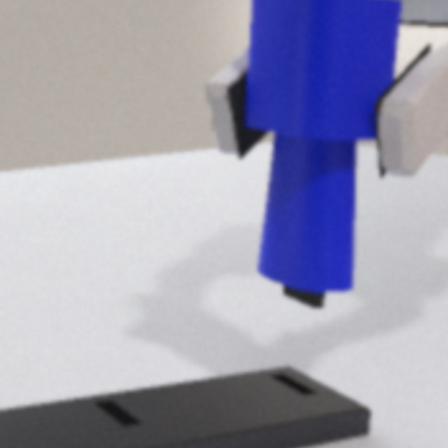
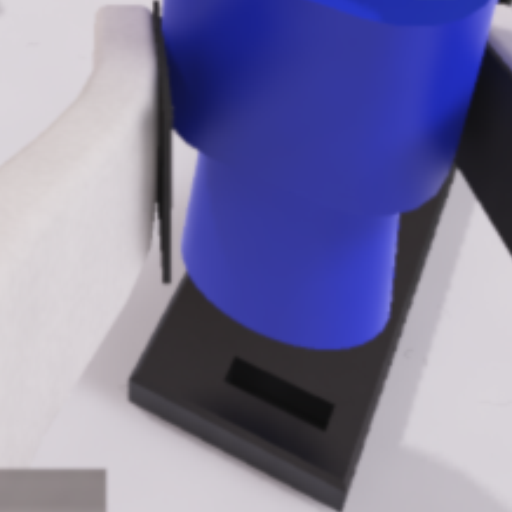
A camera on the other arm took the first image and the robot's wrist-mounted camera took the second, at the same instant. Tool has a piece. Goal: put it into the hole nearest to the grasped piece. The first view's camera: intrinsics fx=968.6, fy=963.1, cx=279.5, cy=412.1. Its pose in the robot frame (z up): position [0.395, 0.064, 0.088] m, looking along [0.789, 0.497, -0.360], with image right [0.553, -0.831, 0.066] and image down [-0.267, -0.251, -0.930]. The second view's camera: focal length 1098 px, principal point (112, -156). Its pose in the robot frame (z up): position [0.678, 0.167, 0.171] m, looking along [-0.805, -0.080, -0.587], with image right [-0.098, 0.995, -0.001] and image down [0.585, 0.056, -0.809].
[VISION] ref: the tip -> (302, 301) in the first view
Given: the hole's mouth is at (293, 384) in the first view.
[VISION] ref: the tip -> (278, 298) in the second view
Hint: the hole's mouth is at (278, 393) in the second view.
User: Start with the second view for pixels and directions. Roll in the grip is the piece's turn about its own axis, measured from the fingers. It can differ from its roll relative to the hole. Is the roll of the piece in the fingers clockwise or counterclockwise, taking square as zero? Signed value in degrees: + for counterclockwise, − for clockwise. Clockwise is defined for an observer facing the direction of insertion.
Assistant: -28

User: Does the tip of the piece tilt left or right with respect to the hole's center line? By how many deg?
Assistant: 0°

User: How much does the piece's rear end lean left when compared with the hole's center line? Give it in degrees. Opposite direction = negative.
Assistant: 0

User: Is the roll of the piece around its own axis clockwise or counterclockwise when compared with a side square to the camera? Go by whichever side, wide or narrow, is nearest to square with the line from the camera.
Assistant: Clockwise

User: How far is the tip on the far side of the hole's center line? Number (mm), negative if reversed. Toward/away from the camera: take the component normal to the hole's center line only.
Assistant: 1

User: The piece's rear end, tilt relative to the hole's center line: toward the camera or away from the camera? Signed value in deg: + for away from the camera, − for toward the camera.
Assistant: 0

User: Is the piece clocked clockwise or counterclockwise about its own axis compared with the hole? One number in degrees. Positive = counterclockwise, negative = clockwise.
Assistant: 0
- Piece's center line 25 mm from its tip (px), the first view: (310, 197)
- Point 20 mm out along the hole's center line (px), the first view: (299, 307)
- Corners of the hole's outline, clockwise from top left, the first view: (268, 375), (282, 373), (319, 393), (304, 395)
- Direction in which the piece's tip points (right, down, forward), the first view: [-0.06, 0.93, 0.37]
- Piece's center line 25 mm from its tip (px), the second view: (295, 183)
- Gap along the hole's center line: 22 mm
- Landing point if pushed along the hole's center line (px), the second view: (266, 381)
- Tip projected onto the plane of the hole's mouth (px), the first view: (296, 387)
